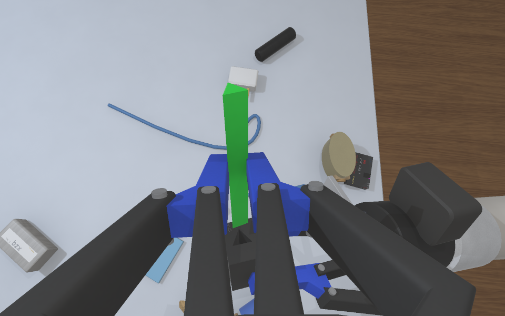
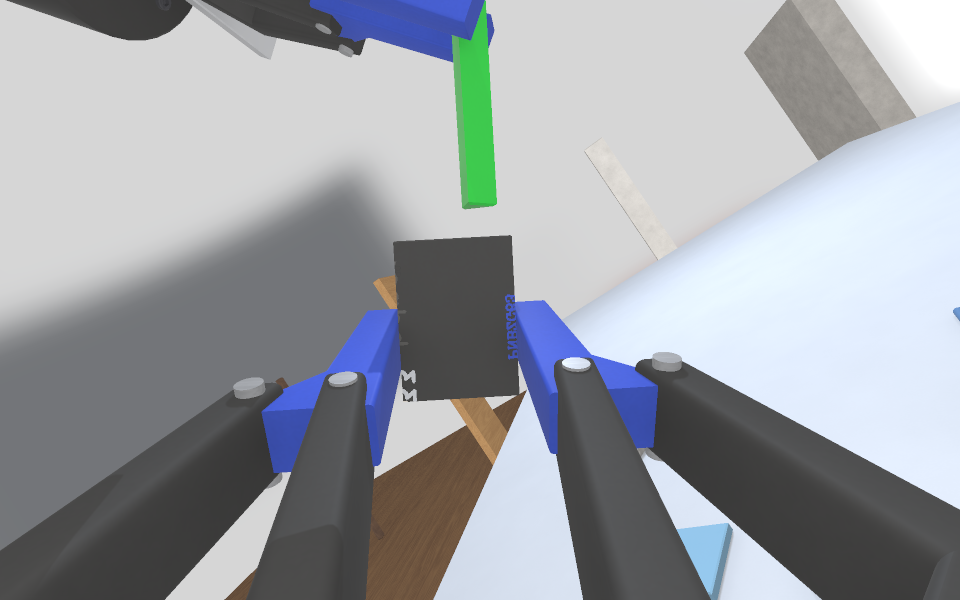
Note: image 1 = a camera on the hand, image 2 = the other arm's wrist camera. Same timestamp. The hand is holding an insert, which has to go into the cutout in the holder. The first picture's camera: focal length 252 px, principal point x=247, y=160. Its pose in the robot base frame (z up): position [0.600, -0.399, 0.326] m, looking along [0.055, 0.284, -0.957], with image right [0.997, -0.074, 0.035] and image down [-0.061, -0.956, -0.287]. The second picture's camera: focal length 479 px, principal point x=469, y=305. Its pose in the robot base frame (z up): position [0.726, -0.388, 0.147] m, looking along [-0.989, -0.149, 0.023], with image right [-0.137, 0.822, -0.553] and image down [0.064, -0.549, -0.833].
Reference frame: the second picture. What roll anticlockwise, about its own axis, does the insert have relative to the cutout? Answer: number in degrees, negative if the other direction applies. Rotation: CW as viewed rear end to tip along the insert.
9
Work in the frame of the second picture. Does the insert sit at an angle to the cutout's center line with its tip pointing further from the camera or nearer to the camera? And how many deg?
0°
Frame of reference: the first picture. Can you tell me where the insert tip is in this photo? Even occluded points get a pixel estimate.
x=238, y=222
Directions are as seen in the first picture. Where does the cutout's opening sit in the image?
x=241, y=238
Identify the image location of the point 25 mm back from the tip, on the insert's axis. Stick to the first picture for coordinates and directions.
x=237, y=195
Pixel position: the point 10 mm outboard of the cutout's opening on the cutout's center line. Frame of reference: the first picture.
x=240, y=229
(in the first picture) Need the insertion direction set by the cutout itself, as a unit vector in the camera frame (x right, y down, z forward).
[0.01, 0.74, 0.68]
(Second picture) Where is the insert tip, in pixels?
x=476, y=206
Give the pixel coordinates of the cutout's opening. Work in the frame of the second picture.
x=455, y=242
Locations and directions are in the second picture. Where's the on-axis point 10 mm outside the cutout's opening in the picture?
x=453, y=203
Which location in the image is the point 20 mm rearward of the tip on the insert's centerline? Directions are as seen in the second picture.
x=471, y=128
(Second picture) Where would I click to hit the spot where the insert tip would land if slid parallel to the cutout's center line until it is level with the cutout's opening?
x=477, y=241
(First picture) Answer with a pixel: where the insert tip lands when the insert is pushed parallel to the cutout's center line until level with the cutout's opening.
x=239, y=230
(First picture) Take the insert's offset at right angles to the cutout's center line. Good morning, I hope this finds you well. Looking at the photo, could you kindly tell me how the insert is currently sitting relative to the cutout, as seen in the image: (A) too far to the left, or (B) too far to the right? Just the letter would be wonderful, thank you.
A
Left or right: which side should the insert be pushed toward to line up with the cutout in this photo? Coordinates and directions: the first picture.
right
